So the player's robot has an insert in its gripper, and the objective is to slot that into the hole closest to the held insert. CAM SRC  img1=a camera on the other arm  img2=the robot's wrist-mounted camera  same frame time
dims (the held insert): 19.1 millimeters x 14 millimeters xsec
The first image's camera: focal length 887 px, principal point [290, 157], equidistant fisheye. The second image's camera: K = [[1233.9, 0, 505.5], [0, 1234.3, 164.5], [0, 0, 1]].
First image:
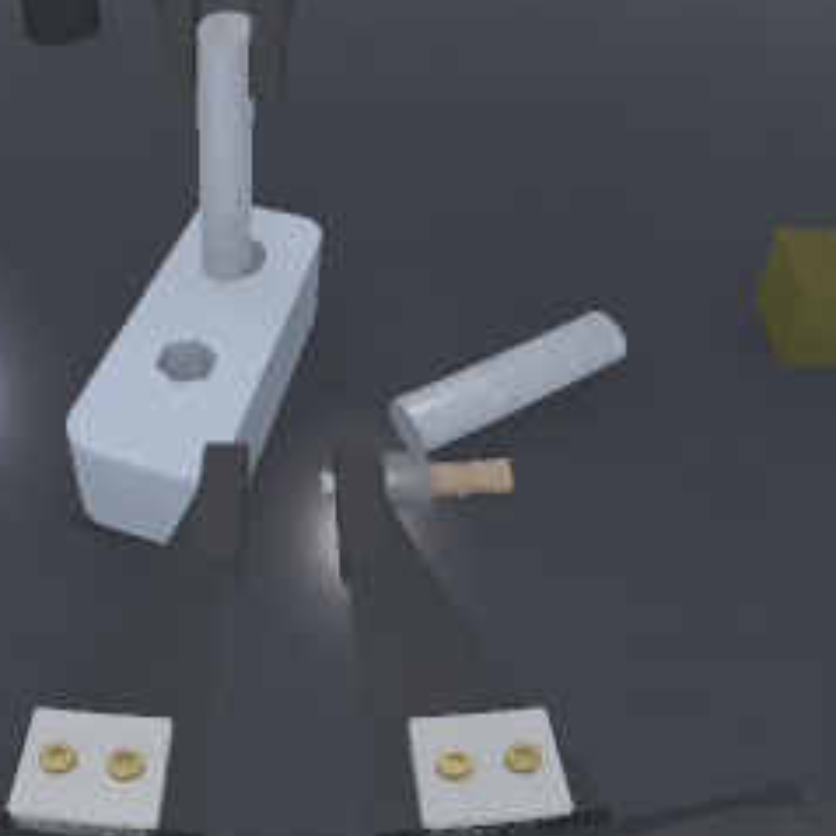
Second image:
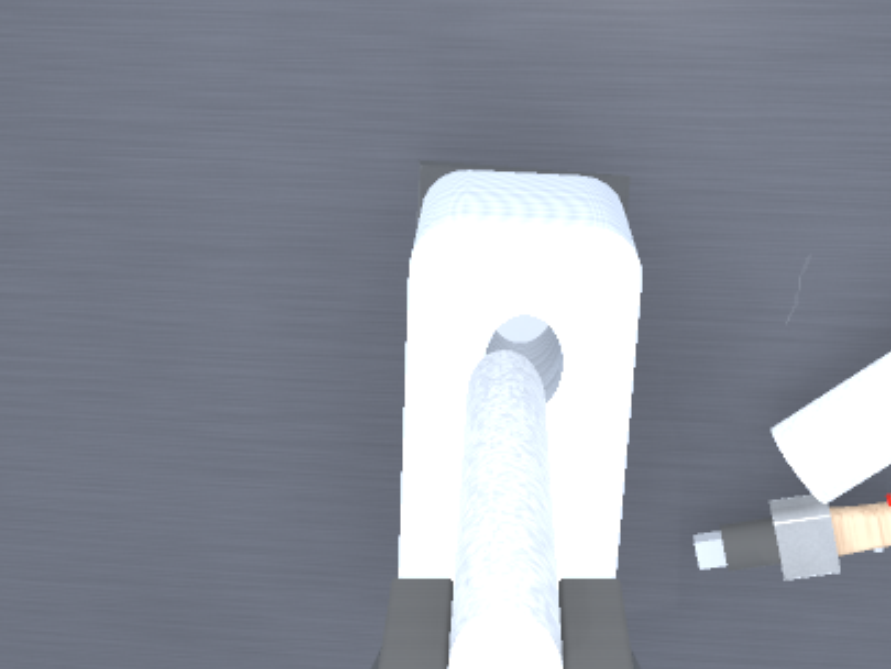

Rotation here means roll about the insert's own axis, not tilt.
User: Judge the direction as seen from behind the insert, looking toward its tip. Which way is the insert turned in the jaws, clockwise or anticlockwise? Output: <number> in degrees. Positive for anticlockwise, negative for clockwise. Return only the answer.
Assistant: 4

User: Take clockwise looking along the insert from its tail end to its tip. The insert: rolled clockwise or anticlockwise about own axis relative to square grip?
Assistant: Anticlockwise

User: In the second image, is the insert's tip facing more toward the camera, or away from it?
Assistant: Away

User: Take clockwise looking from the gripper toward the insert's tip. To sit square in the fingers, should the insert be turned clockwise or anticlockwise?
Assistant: Clockwise

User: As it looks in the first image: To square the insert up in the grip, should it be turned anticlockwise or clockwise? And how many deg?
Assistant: Clockwise, 4 deg
